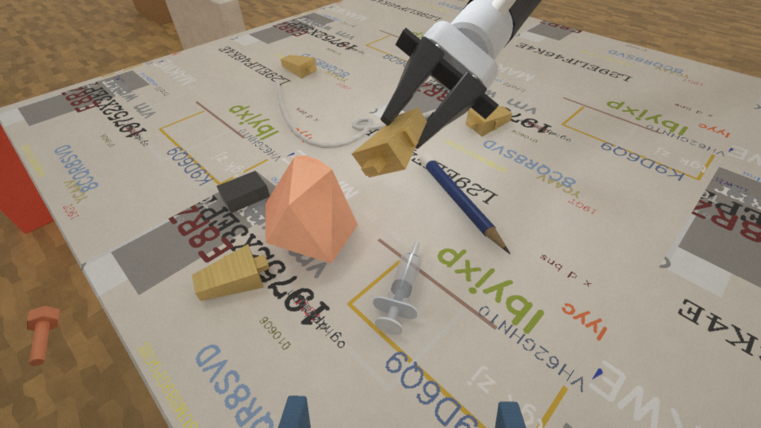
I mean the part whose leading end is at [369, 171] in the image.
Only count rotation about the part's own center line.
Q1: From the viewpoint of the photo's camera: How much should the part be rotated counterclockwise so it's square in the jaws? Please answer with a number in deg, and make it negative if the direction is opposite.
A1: 26
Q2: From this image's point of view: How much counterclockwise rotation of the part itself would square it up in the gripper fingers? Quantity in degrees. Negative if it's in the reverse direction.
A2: 26
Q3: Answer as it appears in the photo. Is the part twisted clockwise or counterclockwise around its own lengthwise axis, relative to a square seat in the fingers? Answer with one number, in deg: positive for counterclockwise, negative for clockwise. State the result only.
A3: -26
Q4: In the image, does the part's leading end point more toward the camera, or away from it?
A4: toward
